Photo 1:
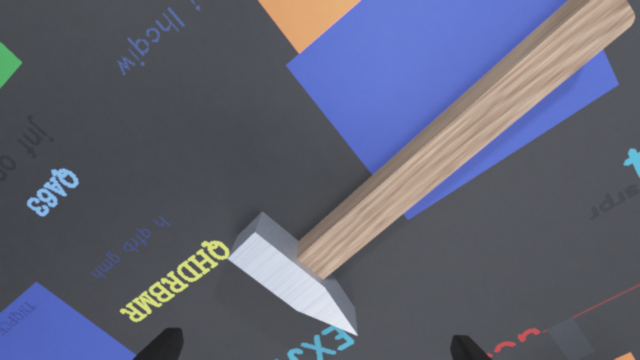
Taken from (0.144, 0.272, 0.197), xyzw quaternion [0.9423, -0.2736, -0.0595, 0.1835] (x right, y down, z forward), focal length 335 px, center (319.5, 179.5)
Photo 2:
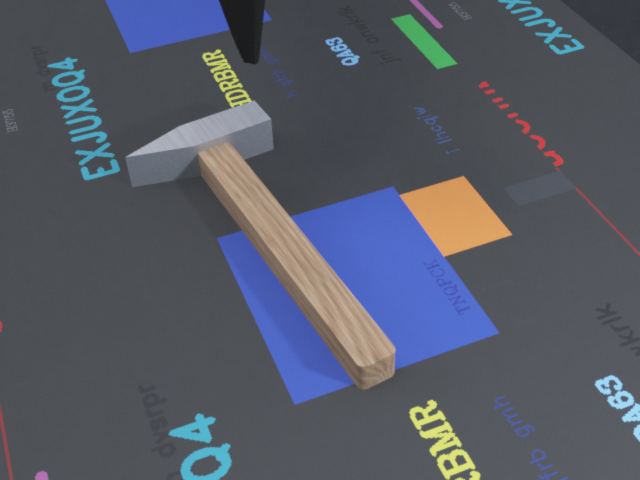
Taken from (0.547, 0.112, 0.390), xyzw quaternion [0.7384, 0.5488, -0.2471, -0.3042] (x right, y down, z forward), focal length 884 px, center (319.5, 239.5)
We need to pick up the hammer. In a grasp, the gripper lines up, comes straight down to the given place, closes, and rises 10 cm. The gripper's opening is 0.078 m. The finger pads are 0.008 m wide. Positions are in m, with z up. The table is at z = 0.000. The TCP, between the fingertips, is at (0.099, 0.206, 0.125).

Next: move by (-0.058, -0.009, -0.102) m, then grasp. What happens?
It slips out as the fingers close.
